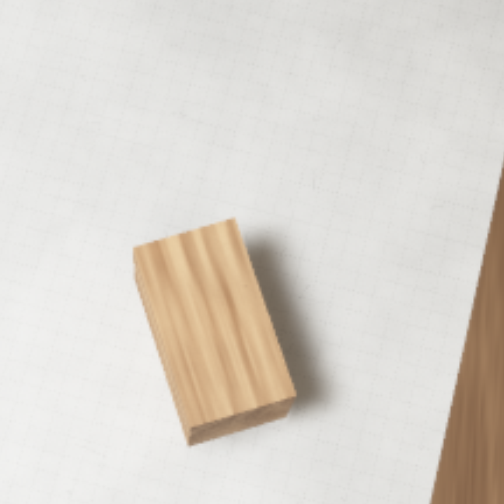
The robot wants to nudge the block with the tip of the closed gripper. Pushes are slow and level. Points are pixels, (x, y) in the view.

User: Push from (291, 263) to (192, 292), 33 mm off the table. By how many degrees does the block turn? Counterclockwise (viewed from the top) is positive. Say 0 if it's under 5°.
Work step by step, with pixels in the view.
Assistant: In the view, it goes mostly left.
The center of mass is at (211, 334). Projected to the push's height, it's at (212, 326).
The push's line passes above the center of mass.
Pushing left, above the center of mass, turns it counterclockwise.
Answer: 35
